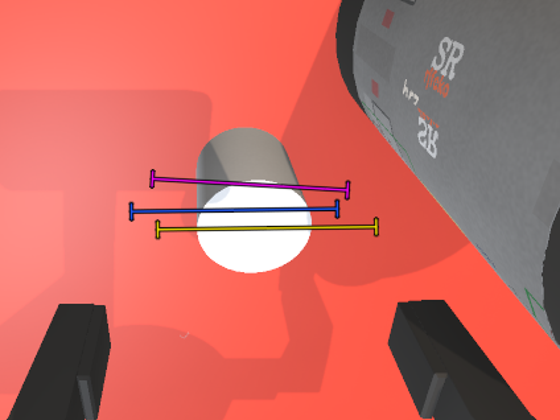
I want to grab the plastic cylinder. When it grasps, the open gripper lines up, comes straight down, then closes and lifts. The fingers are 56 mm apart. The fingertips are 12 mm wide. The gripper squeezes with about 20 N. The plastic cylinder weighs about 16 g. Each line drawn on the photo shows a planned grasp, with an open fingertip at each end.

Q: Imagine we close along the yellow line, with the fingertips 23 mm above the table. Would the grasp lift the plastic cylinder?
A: Yes
